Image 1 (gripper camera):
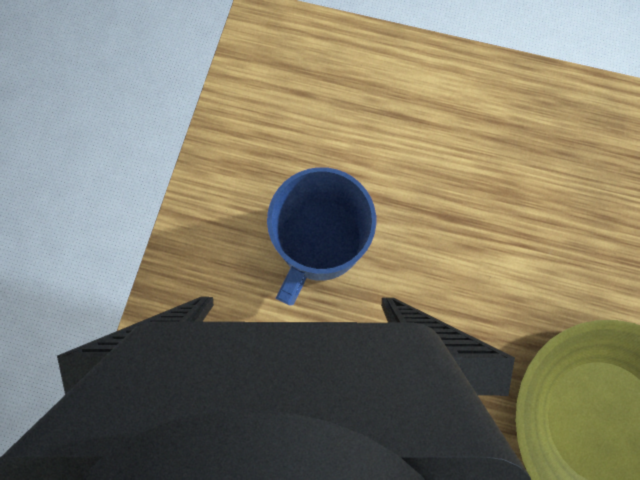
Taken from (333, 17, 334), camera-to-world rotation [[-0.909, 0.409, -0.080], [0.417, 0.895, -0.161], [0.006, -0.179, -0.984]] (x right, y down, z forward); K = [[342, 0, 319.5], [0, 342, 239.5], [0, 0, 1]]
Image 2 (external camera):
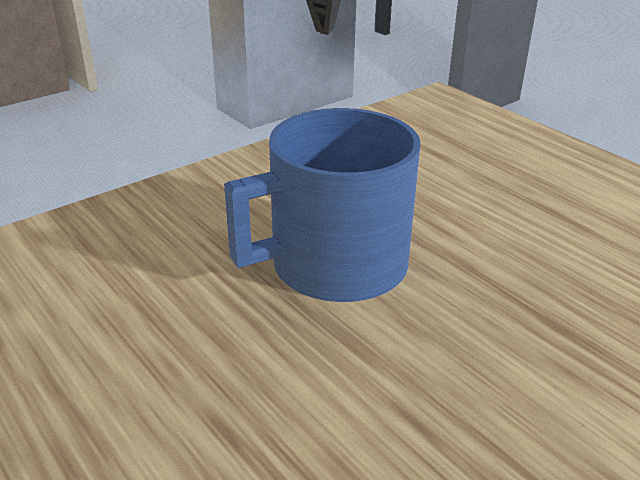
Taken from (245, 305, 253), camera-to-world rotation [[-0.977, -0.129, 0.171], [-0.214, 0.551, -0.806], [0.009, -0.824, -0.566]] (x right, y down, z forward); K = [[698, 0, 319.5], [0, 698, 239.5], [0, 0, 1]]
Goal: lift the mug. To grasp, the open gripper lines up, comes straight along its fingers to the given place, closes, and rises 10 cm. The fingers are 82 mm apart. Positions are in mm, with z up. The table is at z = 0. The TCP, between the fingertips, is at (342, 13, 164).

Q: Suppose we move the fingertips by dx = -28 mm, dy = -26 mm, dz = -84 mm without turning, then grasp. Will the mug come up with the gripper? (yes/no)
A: no
